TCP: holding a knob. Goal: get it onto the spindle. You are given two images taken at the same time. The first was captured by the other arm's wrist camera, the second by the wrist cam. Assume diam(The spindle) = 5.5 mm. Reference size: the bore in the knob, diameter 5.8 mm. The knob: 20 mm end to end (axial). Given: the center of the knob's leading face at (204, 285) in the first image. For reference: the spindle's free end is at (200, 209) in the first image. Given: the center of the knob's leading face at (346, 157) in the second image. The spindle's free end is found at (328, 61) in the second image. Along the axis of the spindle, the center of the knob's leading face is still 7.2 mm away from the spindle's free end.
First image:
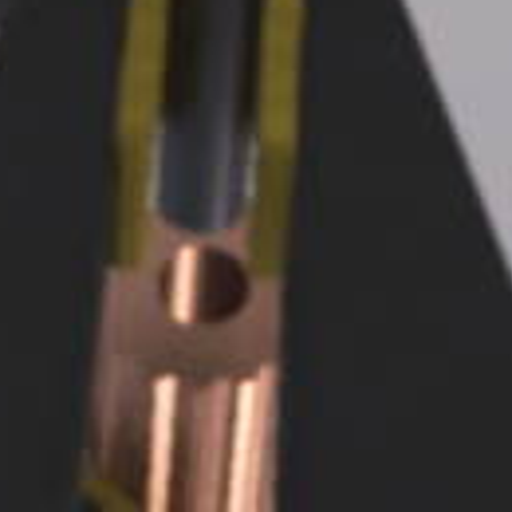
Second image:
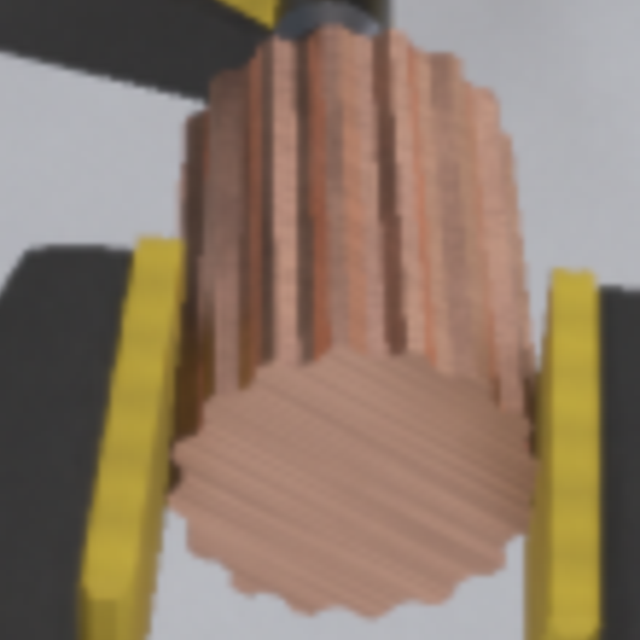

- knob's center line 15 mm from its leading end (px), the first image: (192, 434)
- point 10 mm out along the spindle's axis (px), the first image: (190, 330)
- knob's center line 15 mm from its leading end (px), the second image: (354, 399)
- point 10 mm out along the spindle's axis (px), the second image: (314, 192)
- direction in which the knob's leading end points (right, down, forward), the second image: [-0.03, -0.55, 0.84]
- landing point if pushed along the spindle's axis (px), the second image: (354, 64)
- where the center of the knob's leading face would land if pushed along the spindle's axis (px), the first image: (211, 197)

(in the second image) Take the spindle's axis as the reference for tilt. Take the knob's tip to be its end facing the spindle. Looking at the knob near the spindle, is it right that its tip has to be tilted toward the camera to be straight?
No

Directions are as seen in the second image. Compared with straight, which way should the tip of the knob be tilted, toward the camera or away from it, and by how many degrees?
Away from the camera, 3°

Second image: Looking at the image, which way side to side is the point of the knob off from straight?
Left

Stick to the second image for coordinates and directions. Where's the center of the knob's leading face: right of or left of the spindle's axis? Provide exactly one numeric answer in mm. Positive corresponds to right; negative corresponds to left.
1.2

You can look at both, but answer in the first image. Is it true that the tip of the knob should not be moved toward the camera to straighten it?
Yes

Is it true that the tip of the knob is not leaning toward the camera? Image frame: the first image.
No
